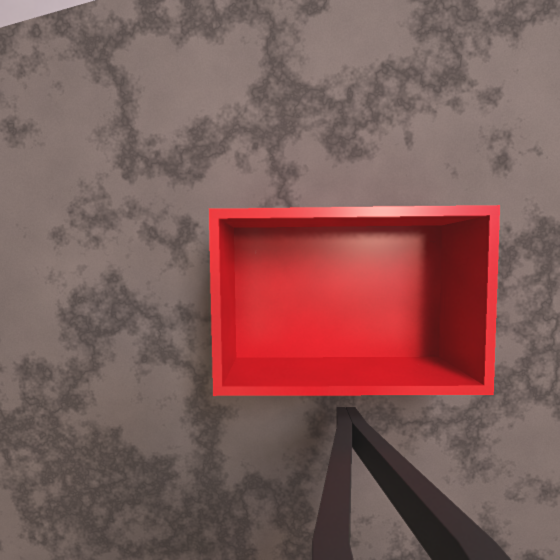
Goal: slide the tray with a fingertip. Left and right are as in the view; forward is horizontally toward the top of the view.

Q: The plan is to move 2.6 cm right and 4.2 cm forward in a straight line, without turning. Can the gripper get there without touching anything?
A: No.
